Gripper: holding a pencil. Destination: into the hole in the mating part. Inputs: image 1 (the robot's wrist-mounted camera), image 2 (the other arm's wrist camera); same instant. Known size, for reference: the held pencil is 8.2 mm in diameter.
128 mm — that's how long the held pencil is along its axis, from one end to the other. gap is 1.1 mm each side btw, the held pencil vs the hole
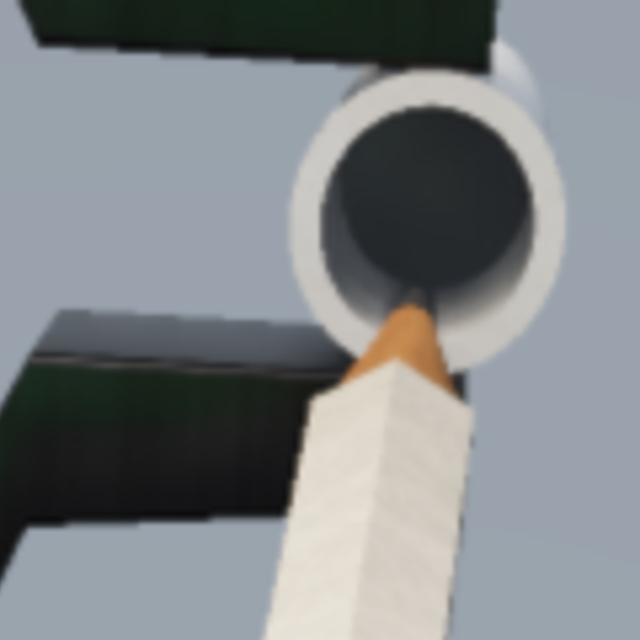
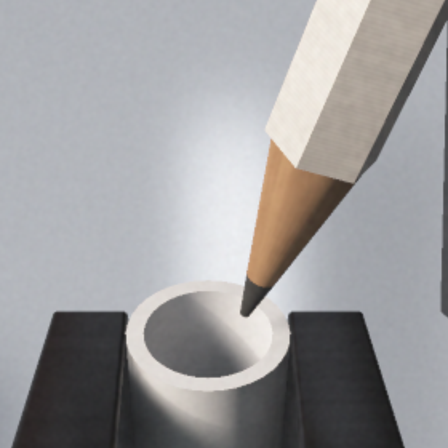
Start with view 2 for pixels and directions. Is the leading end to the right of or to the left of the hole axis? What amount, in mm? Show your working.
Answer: Leading end at (244, 313), hole at (207, 332)
Gap along the axis ≈ 2.2 mm
Pushed straight in, it lands at (244, 334)
Its miss has a component of 36.2 px to the right
Scale that way ≈ 12.42 px/mm
Offset = 36.2 / 12.42 = 2.9 mm
Answer: 2.9 mm right
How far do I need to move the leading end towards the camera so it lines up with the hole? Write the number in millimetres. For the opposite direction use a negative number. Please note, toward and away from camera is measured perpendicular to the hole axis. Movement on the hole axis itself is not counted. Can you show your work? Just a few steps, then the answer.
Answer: Leading end at (244, 313), hole at (207, 332)
Gap along the axis ≈ 2.2 mm
Pushed straight in, it lands at (244, 334)
Its miss has a component of 1.5 px nearer to the camera
Scale that way ≈ 8.37 px/mm
Offset = 1.5 / 8.37 = 0.2 mm
Answer: -0.2
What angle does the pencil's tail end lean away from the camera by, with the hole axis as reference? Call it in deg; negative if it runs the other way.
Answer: -1
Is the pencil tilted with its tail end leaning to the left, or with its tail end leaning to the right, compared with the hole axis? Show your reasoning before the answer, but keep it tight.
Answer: Leading end at (244, 313)
20 mm back along its center line: (341, 101)
If it were straight, that would be at (252, 85)
The difference has a component of 89.4 px to the right
At about 15.17 px/mm, that's 89.4 / 15.17 = 5.9 mm
Its tail end leans asin(5.9 / 20) = 17° that way, so its leading end points to the left
Answer: Right
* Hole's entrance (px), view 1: (427, 226)
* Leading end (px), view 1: (416, 297)
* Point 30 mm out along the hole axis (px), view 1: (414, 289)
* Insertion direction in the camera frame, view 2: [0.00, 0.72, 0.70]
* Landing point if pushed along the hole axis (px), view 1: (417, 292)
